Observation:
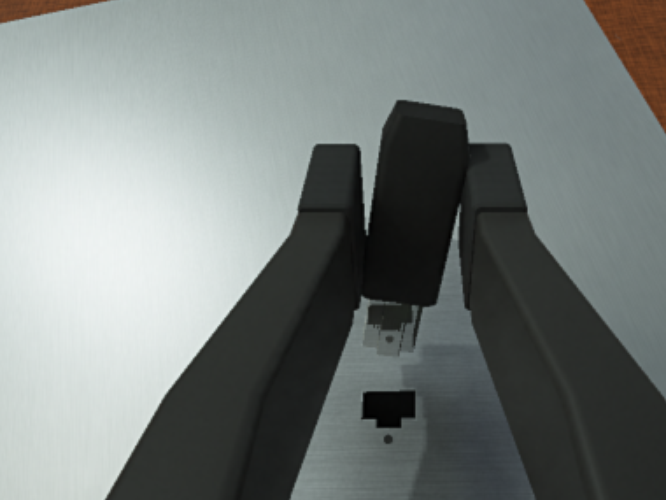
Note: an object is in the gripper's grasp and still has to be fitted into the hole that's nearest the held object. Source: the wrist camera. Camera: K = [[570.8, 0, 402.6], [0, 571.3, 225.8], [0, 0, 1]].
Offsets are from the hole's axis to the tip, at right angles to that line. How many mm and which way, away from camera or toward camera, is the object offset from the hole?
9.0 mm away from the camera.

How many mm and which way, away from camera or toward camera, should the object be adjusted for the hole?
9.0 mm toward the camera.

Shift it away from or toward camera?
Toward

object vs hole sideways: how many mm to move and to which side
1.2 mm, left

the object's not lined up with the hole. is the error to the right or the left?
to the right

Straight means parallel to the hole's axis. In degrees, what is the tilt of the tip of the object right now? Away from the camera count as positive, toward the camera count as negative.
-11°

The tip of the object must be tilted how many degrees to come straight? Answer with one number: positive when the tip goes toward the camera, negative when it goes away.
-11°

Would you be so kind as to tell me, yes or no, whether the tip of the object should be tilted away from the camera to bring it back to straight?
Yes

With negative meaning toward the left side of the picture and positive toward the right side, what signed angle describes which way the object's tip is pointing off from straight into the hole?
-12°

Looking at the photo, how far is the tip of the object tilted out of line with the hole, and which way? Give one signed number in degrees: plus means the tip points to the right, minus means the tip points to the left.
-12°

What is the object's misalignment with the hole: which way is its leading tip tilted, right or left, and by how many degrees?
Left, 12 degrees
